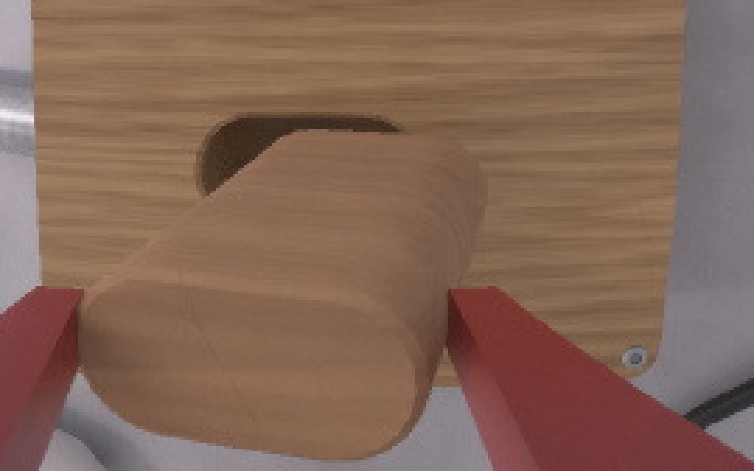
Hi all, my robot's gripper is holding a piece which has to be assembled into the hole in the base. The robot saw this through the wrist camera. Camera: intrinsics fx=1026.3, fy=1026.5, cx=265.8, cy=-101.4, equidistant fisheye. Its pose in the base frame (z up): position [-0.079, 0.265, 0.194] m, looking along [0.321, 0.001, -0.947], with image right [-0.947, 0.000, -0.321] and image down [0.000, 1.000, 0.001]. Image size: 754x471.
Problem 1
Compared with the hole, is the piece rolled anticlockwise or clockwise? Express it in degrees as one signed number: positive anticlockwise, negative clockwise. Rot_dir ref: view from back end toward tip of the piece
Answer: 0
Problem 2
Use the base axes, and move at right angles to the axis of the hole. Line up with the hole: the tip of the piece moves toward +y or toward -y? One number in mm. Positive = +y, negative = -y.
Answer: 0.8
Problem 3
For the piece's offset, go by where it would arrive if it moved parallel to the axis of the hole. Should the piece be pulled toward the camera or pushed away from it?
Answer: pushed
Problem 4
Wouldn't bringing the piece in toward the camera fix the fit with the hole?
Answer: No
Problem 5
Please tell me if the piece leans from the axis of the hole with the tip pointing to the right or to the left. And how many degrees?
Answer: right, 12°
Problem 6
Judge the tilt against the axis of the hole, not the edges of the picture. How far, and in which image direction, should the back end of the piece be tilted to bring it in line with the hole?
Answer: 12° to the right
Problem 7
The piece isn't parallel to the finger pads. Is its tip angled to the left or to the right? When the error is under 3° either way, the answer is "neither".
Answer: right
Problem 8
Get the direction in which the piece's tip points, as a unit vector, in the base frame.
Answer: [0.03, 0.00, -1.00]
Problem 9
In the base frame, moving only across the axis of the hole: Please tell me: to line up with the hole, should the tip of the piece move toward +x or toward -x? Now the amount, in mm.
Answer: +x, 11.3 mm
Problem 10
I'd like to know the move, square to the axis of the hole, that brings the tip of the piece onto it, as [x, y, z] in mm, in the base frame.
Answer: [11.3, 0.8, 2.8]
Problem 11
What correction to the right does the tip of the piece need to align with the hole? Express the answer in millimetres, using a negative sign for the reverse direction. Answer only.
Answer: -11.6
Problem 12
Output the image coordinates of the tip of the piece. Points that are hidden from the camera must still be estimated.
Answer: (371, 190)
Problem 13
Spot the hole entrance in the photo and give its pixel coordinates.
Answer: (309, 174)
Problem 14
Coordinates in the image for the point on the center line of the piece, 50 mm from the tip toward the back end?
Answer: (298, 291)
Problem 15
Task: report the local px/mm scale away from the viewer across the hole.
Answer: 5.0
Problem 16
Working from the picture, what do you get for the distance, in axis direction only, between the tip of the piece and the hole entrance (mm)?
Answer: 12.9 mm
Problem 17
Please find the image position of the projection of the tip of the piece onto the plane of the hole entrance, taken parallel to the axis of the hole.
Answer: (370, 171)
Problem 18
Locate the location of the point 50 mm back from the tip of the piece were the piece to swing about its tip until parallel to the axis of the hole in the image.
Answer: (376, 294)
